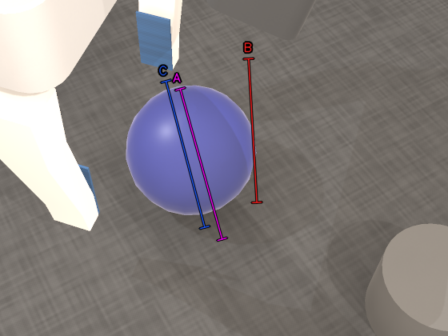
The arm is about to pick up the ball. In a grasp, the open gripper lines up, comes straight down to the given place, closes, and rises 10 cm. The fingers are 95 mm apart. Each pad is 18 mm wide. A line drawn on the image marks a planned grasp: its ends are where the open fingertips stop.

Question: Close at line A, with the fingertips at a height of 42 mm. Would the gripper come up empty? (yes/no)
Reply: no
